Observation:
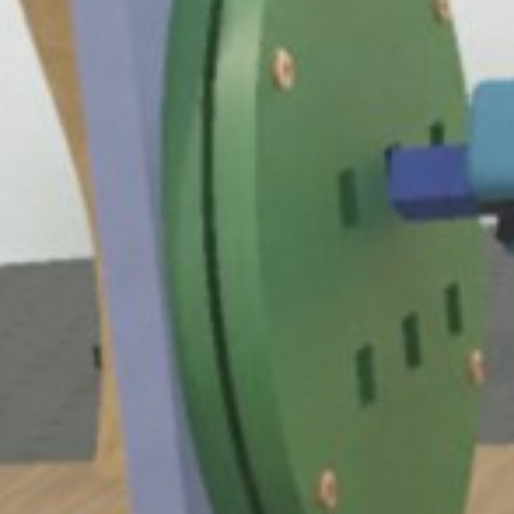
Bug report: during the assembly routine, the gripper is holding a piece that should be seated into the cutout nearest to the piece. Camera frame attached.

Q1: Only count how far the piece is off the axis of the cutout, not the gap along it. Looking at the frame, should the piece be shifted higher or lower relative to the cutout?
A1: Higher
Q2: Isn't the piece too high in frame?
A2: No
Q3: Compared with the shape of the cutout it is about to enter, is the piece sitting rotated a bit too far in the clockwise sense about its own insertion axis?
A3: Yes
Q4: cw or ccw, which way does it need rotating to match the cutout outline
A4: ccw
